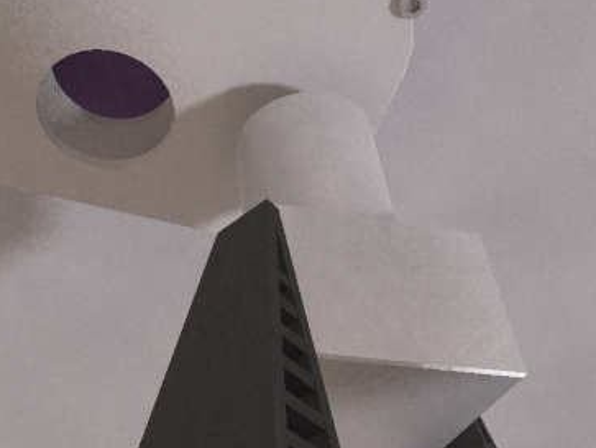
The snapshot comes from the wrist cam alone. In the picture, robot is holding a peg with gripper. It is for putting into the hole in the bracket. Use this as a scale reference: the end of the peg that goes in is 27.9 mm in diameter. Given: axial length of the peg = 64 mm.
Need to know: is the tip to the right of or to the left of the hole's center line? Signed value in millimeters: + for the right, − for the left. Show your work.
Tip at (303,146), hole at (105,112)
Gap along the axis ≈ 7.0 mm
Pushed straight in, it lands at (301,126)
Its miss has a component of 195.6 px to the right
Scale that way ≈ 4.82 px/mm
Offset = 195.6 / 4.82 = 40.6 mm
=> +40.6
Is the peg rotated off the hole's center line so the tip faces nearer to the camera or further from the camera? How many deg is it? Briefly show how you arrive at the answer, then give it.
If it were straight, the peg would be seen about 36° from end-on
It's seen about 44° from end-on
Its back end leans 44 - 36 = 8° further from the camera, so its tip points nearer to the camera
=> Nearer, 8°
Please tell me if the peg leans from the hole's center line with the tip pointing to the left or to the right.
Left
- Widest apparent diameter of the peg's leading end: 138 px
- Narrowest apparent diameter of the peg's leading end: 99 px
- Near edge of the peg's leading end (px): (313,91)
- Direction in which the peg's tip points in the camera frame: [-0.08, -0.82, 0.57]
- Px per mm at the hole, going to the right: 4.9
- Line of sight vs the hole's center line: 34°
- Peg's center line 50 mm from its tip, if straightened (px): (321,330)
